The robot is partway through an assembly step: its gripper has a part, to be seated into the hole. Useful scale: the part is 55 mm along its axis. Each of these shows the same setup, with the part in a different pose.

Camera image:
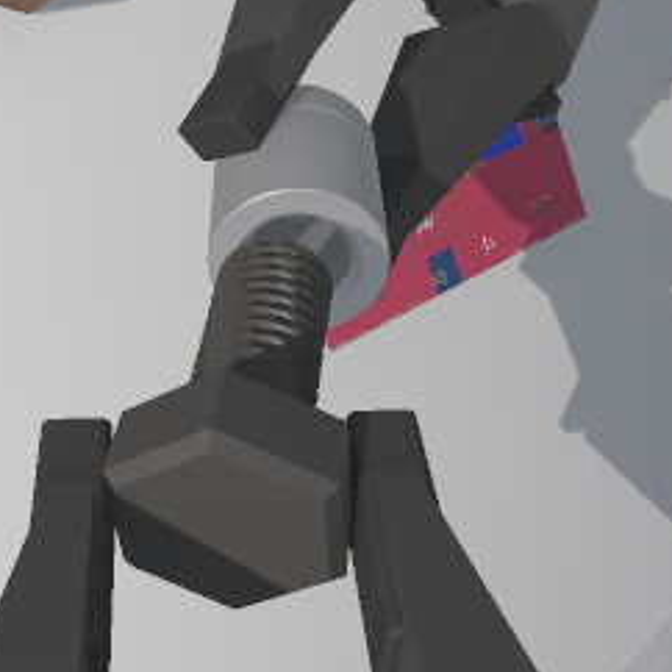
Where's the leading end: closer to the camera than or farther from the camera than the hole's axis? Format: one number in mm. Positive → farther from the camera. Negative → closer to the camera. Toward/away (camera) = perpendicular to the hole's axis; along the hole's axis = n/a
-11.3
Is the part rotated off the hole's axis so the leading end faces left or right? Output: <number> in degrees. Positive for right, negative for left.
7
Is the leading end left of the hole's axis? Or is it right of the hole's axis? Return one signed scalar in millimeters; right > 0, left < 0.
-4.1
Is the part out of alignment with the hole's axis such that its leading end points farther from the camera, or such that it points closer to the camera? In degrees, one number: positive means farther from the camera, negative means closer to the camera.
1
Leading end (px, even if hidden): [275, 281]
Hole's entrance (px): [298, 265]
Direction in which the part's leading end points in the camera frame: [0.18, -0.59, 0.79]
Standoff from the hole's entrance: 19.2 mm

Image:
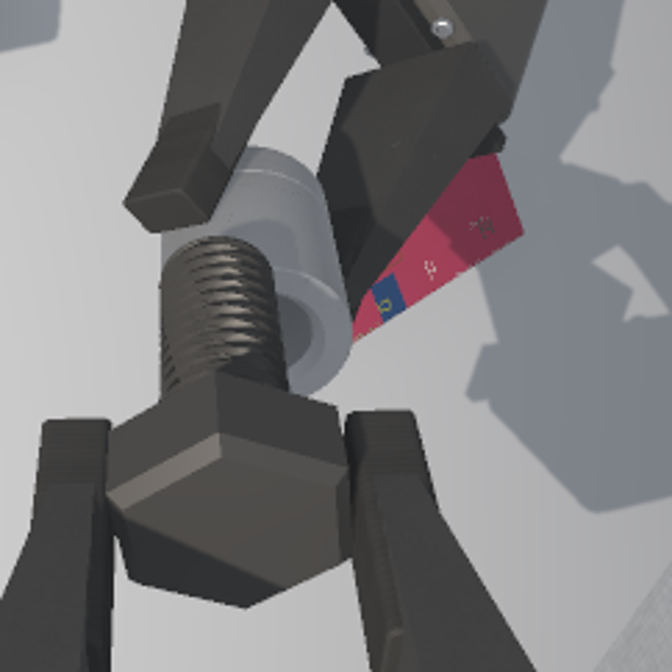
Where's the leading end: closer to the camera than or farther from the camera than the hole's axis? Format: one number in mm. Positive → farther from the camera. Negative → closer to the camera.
-16.8
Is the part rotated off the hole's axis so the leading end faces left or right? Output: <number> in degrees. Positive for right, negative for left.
0
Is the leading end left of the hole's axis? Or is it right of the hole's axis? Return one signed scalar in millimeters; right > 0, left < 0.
-6.2
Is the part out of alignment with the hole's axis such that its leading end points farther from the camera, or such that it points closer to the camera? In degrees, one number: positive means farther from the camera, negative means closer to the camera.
0
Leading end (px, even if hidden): [216, 279]
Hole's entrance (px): [257, 343]
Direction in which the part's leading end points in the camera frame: [-0.03, -0.60, 0.80]
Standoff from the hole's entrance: 1.6 mm

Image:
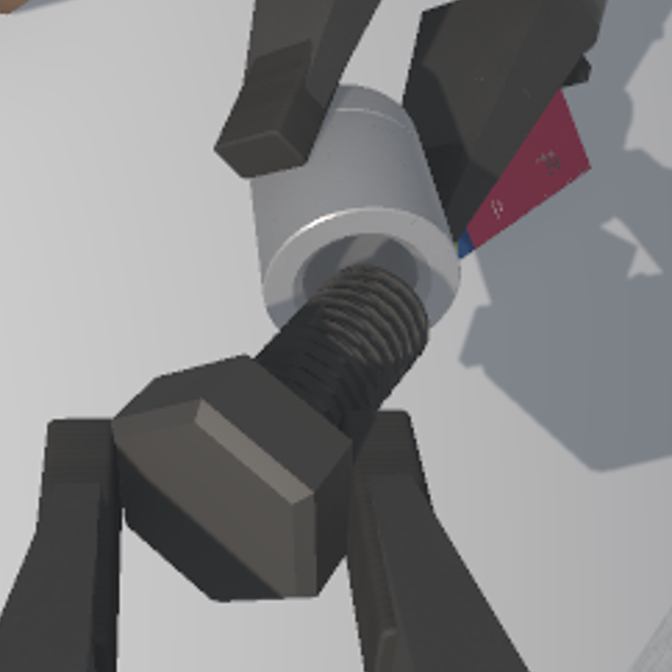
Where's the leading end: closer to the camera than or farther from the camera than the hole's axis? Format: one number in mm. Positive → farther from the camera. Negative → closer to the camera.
-1.5
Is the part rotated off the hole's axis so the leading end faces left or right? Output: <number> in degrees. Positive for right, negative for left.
31
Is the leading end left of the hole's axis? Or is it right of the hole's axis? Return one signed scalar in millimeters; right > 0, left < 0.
1.4
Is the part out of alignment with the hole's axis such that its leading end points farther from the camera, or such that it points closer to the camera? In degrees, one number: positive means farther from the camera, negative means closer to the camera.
17
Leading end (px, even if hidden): [376, 314]
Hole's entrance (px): [361, 287]
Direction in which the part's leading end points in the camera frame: [0.53, -0.45, 0.72]
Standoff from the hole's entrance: 8.8 mm

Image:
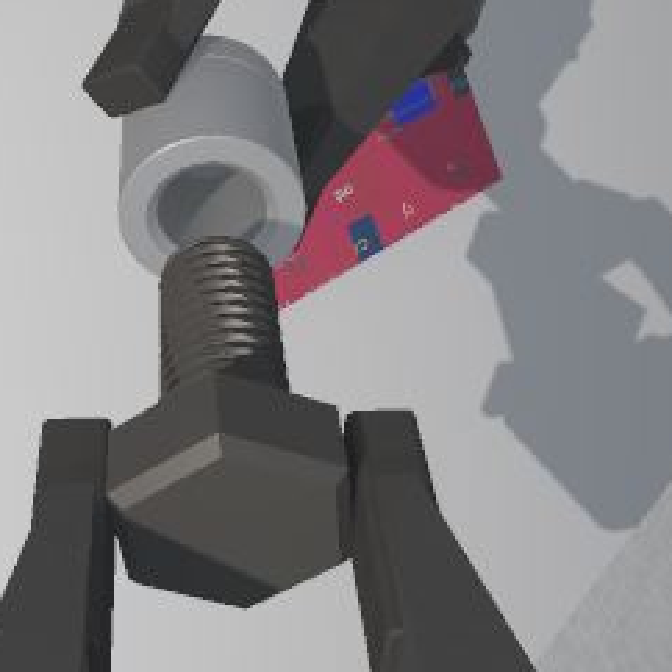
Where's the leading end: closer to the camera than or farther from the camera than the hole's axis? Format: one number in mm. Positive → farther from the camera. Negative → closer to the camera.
0.0
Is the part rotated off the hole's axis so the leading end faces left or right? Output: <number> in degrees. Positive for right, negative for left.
0
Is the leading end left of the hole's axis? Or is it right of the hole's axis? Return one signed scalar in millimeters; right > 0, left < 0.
0.0
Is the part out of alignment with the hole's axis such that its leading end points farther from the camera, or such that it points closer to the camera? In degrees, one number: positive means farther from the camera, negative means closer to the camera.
0
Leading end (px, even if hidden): [216, 279]
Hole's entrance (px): [212, 217]
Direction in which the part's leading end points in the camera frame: [-0.03, -0.60, 0.80]
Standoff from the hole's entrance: 18.2 mm

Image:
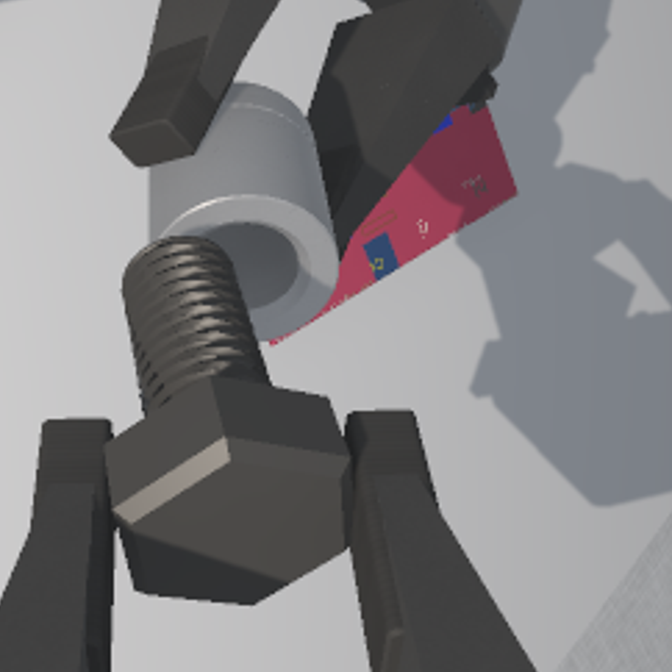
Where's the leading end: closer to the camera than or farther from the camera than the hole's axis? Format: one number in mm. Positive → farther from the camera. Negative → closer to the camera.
-7.5
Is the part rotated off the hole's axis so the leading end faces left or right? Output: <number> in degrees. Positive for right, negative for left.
-8
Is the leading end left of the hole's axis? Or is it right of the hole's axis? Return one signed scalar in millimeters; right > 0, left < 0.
-11.6
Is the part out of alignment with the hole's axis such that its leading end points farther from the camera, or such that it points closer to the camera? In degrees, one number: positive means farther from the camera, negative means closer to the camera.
-1
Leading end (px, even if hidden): [177, 278]
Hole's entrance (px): [243, 274]
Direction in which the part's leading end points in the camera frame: [-0.17, -0.61, 0.77]
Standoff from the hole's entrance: 9.1 mm

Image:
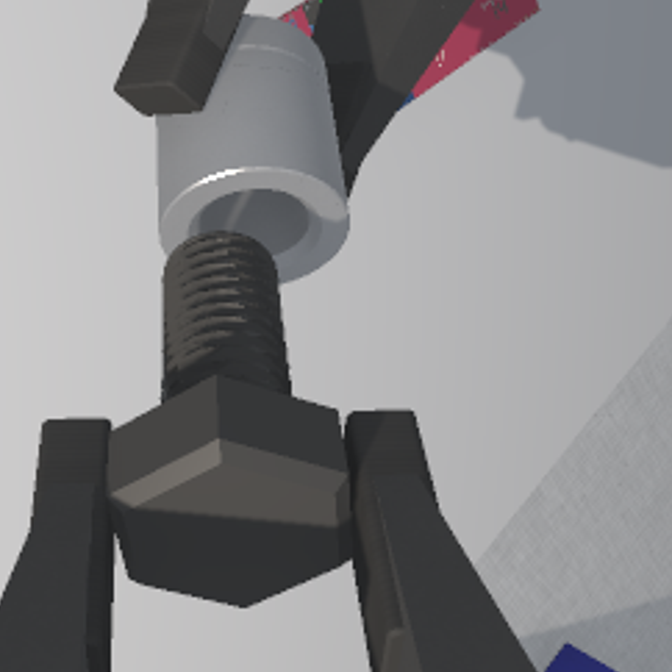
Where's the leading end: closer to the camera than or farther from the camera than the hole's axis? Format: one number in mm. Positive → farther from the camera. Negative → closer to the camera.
-6.0
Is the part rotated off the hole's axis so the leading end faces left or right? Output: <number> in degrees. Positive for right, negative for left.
0
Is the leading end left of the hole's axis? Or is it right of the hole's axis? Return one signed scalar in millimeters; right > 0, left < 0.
-6.6
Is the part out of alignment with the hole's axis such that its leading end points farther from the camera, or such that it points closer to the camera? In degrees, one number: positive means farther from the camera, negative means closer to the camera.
13
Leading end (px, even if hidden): [219, 273]
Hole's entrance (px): [254, 233]
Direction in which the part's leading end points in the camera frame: [-0.02, -0.63, 0.78]
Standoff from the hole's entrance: 12.9 mm

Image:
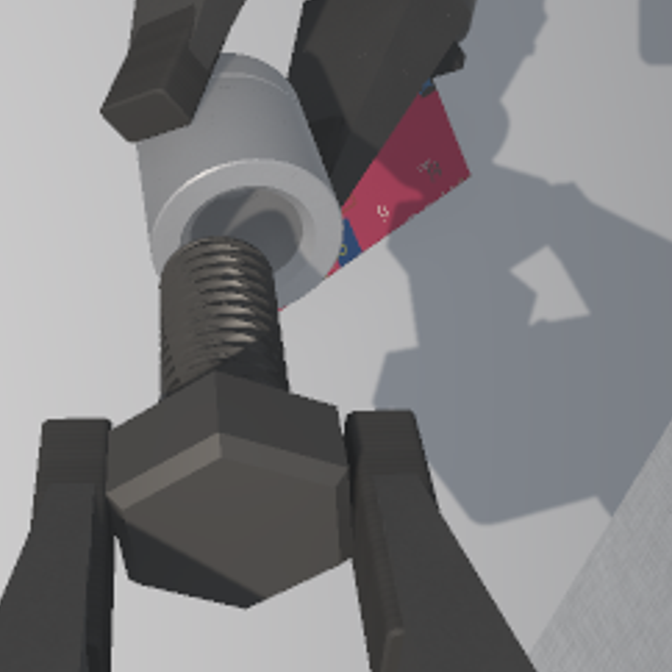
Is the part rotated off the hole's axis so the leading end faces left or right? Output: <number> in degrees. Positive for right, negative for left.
5
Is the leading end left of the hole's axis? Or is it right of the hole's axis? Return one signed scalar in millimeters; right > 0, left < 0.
-6.7
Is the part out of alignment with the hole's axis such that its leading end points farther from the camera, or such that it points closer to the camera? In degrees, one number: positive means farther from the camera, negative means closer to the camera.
1
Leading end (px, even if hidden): [216, 279]
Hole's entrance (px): [248, 243]
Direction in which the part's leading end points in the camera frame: [-0.03, -0.60, 0.80]
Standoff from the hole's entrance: 8.9 mm

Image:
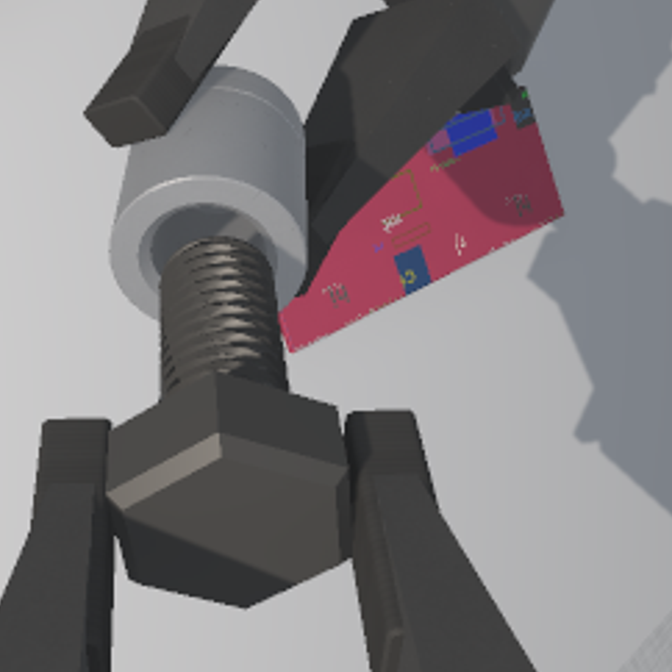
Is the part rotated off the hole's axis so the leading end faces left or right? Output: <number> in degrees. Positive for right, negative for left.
-5
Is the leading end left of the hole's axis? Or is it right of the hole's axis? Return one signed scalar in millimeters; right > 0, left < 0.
1.9
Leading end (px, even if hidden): [216, 279]
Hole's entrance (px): [207, 260]
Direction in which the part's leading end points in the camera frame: [-0.03, -0.60, 0.80]
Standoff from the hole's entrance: 5.1 mm
